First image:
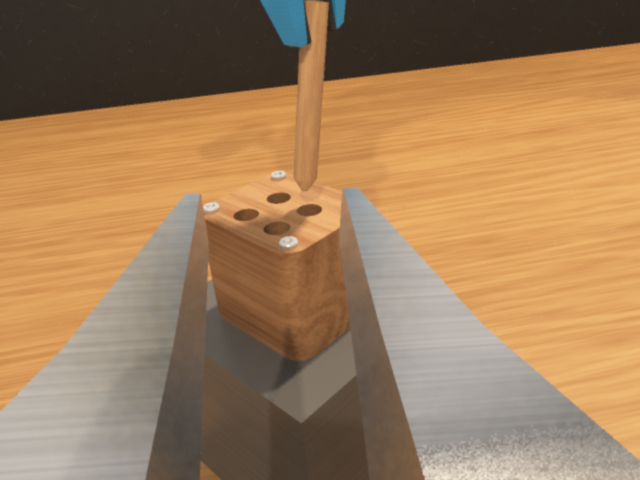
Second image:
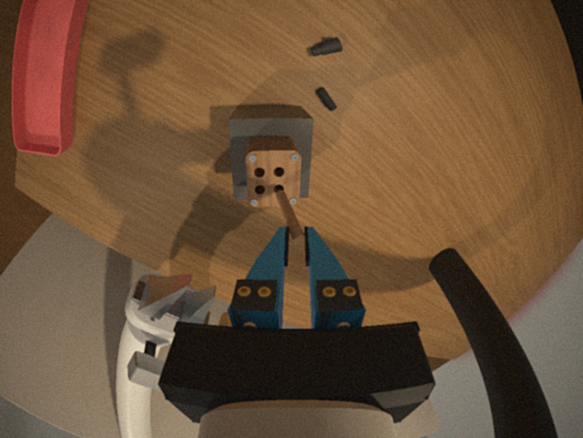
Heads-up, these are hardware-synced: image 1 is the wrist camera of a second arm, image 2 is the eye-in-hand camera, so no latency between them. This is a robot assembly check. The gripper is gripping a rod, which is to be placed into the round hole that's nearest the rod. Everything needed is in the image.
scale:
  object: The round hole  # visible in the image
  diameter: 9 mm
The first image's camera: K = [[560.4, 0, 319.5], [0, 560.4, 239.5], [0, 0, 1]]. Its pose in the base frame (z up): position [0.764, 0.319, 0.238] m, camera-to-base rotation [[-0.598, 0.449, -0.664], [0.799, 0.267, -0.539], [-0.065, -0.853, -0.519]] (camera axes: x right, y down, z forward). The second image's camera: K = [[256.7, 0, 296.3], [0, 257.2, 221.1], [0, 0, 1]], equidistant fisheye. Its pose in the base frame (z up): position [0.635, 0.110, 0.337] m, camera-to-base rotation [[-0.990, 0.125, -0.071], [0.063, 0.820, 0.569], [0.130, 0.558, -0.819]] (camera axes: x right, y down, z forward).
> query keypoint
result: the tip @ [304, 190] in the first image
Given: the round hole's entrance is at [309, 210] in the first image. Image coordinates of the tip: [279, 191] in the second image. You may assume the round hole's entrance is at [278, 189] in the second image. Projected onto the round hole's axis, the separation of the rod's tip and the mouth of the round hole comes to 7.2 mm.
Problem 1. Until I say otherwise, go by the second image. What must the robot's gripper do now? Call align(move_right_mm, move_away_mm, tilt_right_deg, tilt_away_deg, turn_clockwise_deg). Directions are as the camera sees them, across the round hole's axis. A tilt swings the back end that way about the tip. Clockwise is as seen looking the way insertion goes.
align(-0.2, 1.5, -7, -4, 0)
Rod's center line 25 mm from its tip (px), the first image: [308, 118]
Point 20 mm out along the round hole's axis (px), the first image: [304, 156]
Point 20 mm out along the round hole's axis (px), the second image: [280, 201]
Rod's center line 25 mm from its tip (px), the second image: [286, 208]
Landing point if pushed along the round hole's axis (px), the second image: [278, 187]
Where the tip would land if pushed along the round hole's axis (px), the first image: [306, 208]
